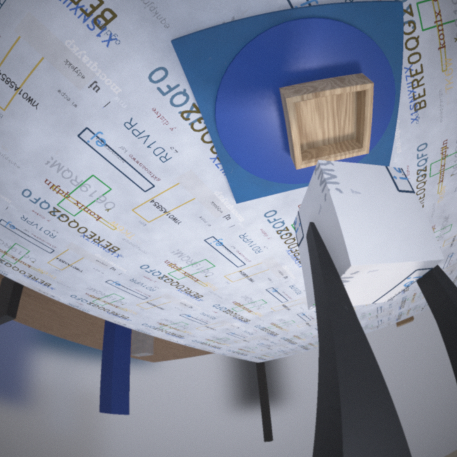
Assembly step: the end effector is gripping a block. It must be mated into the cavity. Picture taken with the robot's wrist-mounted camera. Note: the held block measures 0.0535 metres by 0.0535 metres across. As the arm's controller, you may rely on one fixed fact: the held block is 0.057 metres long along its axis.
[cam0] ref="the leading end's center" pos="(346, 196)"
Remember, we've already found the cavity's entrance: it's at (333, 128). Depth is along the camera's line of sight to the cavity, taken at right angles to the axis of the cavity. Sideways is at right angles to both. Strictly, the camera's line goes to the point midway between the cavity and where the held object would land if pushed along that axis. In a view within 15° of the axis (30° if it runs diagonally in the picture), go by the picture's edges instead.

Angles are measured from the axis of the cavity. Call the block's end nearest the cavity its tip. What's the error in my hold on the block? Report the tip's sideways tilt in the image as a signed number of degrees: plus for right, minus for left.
5°
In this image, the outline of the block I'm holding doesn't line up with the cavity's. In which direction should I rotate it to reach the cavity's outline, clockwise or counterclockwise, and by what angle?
Counterclockwise, 18°.
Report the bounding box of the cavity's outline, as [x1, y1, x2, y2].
[295, 91, 366, 163]
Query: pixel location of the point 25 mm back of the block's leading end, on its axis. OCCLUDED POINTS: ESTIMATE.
(358, 232)
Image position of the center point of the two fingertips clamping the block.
(354, 227)
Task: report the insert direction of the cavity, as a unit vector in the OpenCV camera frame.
[-0.06, -0.79, 0.60]
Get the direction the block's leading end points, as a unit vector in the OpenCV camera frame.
[0.00, -0.83, 0.56]
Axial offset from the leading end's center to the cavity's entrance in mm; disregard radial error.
68.5 mm
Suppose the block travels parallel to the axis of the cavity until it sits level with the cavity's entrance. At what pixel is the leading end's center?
(310, 130)
